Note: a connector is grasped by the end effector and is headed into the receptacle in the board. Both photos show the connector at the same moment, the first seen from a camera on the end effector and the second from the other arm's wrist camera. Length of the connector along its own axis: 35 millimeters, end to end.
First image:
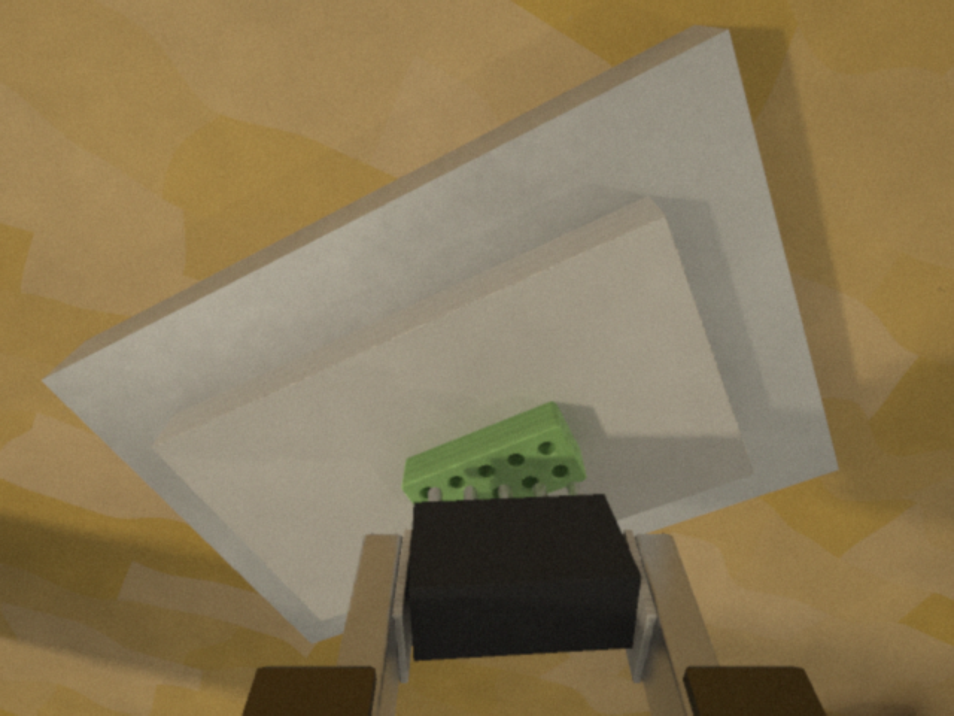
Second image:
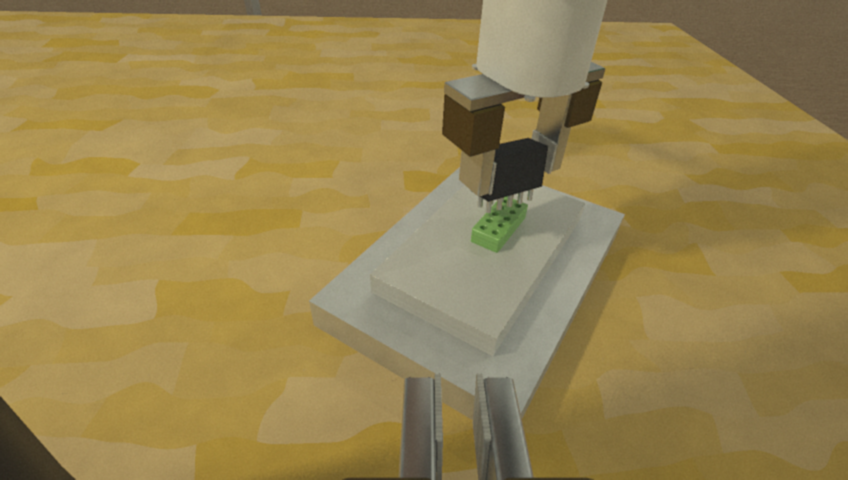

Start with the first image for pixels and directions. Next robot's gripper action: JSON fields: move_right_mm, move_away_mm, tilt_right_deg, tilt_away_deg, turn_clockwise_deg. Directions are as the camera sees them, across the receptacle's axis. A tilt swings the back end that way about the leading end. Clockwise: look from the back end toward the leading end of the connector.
{"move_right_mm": -2.4, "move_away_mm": 0.9, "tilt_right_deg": -4, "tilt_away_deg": 9, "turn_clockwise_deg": -26}
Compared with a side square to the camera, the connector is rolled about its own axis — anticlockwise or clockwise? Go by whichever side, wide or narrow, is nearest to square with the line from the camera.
clockwise
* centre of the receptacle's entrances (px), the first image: (493,483)
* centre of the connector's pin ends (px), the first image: (504,504)
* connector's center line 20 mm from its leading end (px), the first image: (515,562)
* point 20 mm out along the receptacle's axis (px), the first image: (495,547)
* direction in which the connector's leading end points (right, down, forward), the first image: [-0.07, -0.37, 0.93]
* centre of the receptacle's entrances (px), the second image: (501,215)
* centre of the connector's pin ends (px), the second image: (505,203)
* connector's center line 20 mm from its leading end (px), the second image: (508,172)
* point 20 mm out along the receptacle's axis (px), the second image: (506,189)
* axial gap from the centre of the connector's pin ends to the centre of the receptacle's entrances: 8.3 mm
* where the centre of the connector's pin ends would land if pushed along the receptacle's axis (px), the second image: (503,213)
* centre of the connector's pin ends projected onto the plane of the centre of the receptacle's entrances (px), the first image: (503,480)
